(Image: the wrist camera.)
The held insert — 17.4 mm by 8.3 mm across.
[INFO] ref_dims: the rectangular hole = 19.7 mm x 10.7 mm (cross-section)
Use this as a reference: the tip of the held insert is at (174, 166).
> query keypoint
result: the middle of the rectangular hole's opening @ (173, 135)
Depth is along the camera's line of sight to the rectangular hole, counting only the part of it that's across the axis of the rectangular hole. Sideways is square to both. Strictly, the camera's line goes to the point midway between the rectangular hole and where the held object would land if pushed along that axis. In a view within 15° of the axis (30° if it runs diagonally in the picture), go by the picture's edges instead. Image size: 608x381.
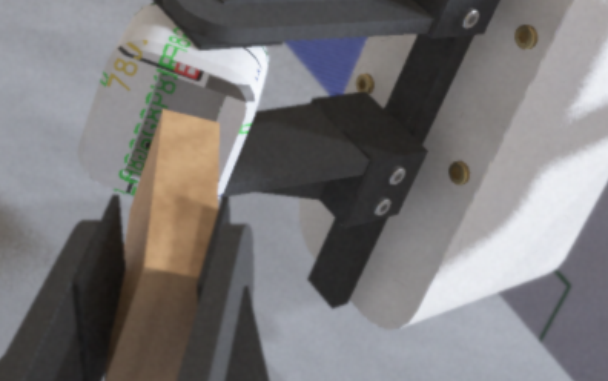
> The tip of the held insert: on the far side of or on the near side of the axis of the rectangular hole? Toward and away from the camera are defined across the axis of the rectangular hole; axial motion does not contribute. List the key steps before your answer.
Tip at (174, 166), rectangular hole at (173, 135)
Gap along the axis ≈ 9.7 mm
Pushed straight in, it lands at (187, 132)
Its miss has a component of 8.3 px to the near side
Scale that way ≈ 5.57 px/mm
Offset = 8.3 / 5.57 = 1.5 mm
Answer: near side
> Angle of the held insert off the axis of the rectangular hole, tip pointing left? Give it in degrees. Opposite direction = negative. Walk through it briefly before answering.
Tip at (174, 166)
30 mm back along its center line: (162, 302)
If it were straight, that would be at (121, 304)
The difference has a component of 37.2 px right
At about 8.39 px/mm, that's 37.2 / 8.39 = 4.4 mm
Its rear end leans asin(4.4 / 30) = 8° that way, so its tip points left
Answer: 8
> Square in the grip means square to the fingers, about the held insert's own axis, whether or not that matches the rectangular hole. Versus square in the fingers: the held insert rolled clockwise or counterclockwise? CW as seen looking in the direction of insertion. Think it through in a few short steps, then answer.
Across its tip, its midline runs from (146, 160) to (202, 173)
Square in the fingers, that would run from (145, 168) to (203, 164)
So it's rolled about 20° clockwise
Answer: clockwise
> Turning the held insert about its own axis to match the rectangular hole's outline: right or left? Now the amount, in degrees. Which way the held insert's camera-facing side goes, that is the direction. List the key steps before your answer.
Across its tip, its midline runs from (146, 160) to (202, 173)
Matched to the rectangular hole, that would run from (146, 159) to (201, 173)
So it's rolled about 2° left
Answer: 2° right
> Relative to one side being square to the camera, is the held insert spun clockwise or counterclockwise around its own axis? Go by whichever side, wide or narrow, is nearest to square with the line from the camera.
clockwise
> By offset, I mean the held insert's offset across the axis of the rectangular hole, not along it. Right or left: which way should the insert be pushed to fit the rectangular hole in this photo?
It should be pushed to the left.
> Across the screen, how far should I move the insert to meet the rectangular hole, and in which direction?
1.8 mm to the left
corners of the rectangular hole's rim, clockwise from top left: (159, 71), (226, 95), (186, 197), (122, 175)
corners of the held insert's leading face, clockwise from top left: (163, 109), (219, 122), (185, 221), (129, 209)
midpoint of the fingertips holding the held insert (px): (174, 252)
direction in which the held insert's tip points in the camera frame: [-0.14, -0.34, 0.93]
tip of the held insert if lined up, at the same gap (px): (159, 170)
